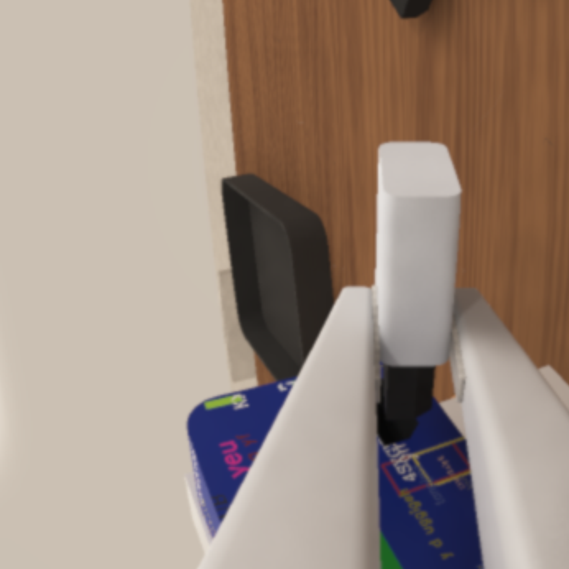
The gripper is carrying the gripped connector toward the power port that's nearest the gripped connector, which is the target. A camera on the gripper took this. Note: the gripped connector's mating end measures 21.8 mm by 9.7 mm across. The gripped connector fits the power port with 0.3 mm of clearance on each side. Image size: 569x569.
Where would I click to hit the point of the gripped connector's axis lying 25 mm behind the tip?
[411, 288]
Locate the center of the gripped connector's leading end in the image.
[406, 388]
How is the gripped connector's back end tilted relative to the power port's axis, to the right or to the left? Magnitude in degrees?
3 deg left
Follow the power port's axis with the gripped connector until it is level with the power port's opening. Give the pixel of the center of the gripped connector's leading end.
[402, 422]
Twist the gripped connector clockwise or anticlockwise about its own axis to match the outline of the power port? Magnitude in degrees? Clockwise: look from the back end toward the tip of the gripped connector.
24 deg anticlockwise
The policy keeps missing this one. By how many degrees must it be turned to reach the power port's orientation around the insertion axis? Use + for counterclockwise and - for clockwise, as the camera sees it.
24°
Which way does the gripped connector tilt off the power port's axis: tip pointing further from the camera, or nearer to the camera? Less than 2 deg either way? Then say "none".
nearer
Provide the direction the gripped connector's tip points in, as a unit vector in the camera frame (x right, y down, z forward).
[0.00, 0.94, 0.35]
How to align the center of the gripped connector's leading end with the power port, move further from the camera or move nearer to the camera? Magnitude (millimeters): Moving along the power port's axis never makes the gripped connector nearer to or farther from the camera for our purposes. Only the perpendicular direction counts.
4 mm further
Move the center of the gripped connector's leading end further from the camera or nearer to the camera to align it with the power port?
further
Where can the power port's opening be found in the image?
[383, 406]
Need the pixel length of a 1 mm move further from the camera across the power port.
3.1
